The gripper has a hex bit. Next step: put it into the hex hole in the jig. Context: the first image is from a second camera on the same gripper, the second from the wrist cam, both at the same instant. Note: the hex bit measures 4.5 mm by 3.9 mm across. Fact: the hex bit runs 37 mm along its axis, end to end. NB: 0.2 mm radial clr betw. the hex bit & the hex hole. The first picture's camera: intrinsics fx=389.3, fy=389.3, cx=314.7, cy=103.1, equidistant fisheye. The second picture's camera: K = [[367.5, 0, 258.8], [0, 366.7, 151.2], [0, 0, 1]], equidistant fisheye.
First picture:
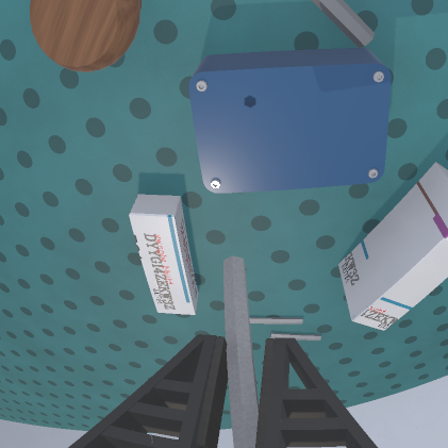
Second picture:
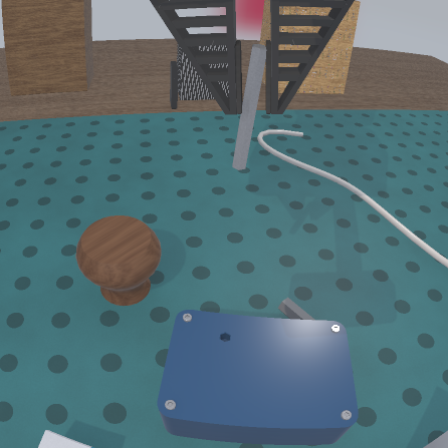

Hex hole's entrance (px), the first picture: [249, 101]
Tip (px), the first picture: [234, 262]
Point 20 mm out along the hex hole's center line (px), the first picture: [247, 123]
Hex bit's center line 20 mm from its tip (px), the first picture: [239, 352]
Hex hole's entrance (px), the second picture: [225, 337]
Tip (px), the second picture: [238, 166]
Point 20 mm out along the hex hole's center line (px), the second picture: [227, 312]
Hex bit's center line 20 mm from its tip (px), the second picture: [249, 107]
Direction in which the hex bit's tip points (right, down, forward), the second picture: [-0.17, 0.83, 0.54]
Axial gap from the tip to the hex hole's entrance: 89.3 mm
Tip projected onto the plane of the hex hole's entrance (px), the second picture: [225, 332]
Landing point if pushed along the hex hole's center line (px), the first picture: [249, 96]
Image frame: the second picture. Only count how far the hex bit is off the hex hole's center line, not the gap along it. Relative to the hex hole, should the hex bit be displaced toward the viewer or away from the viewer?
Toward the viewer
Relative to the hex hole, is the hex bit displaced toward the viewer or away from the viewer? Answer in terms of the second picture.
Away from the viewer
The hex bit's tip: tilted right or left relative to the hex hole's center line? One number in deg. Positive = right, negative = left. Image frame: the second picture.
-4
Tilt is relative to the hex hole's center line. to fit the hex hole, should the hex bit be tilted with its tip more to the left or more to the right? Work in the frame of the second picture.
right
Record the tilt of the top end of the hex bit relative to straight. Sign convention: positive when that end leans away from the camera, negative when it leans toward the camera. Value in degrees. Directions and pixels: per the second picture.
-4°
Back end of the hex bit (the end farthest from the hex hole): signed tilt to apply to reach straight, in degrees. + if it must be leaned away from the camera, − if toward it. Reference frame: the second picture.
4°
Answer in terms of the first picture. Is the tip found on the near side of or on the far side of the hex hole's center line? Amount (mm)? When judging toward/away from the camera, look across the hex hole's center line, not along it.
Near side, 2.3 mm
